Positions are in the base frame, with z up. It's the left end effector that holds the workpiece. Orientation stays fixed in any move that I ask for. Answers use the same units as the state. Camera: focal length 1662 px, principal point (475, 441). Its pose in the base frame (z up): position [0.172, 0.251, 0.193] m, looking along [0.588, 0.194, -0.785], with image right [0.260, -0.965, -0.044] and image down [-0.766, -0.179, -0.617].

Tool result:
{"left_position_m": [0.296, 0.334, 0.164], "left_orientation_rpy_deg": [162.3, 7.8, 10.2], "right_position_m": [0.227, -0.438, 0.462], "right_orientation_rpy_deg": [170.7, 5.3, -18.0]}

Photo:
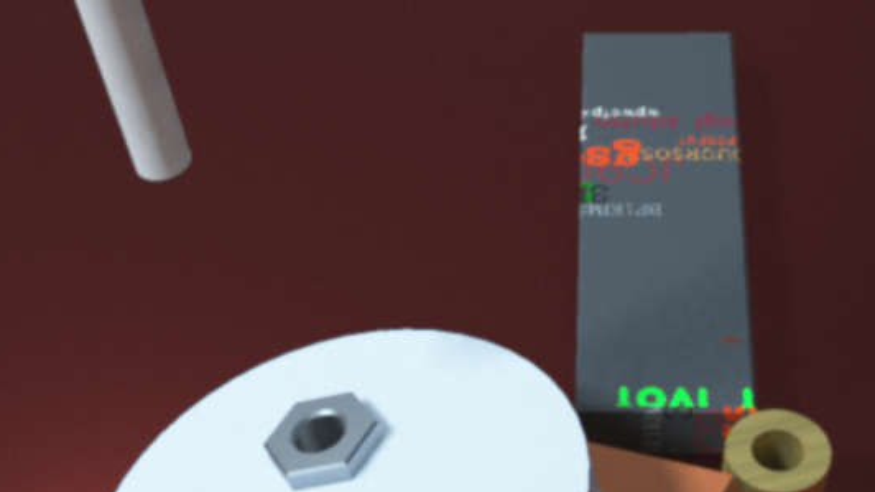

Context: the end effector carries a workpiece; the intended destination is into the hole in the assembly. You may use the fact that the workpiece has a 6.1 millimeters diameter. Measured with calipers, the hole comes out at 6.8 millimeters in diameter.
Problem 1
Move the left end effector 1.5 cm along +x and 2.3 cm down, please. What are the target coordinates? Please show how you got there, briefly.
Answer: Now at [0.296, 0.334, 0.164]
Move by [0.015, 0.000, -0.023]
x: 0.296 + 0.015 = 0.311
y: 0.334 + 0.000 = 0.334
z: 0.164 - 0.023 = 0.141
=> [0.311, 0.334, 0.141]
